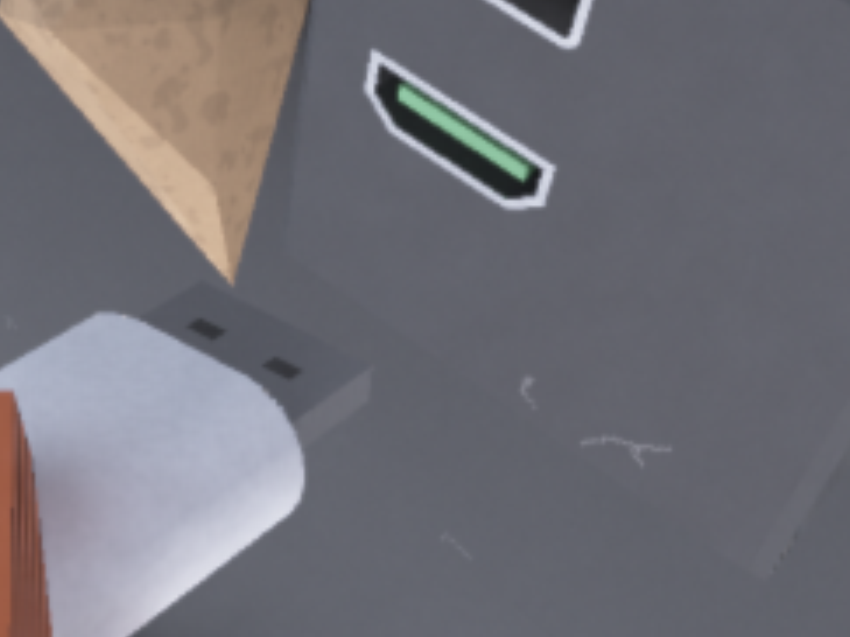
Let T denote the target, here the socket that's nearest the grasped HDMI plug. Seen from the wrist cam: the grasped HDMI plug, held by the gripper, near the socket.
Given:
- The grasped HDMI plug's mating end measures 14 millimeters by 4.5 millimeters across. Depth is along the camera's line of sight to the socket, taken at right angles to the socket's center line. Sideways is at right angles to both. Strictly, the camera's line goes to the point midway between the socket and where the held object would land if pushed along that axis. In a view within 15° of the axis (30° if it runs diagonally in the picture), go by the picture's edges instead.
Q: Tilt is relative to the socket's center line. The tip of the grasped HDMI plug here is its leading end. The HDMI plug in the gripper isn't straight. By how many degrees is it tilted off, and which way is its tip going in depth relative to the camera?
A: 10°, tip away from the camera
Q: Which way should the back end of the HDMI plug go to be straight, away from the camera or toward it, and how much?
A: Away from the camera, 10 degrees.
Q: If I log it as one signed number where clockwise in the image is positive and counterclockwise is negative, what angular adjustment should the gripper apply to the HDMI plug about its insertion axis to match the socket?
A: 13°
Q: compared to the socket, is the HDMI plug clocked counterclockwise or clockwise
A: counterclockwise
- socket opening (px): (455, 138)
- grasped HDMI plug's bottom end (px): (285, 349)
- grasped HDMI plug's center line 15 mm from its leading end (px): (124, 456)
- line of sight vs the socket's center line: 51 deg
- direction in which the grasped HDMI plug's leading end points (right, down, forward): [0.57, -0.45, 0.68]
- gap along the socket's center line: 2.15 cm
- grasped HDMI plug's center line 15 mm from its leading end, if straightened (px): (128, 494)
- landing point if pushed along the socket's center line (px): (475, 172)
